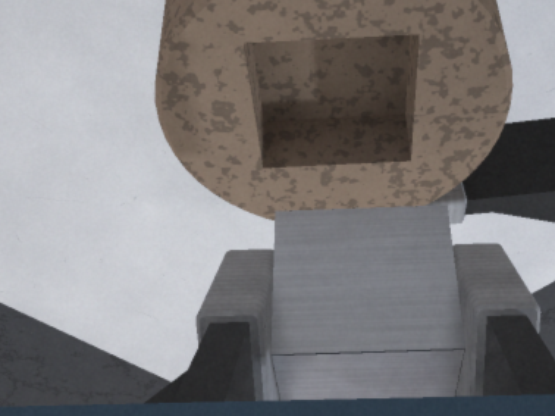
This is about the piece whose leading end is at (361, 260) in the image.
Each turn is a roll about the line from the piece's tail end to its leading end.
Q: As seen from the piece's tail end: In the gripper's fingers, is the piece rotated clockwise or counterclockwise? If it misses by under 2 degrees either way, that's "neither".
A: neither

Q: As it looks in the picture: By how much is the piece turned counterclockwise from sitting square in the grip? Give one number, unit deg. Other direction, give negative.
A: 0.0

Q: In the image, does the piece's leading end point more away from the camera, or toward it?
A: away
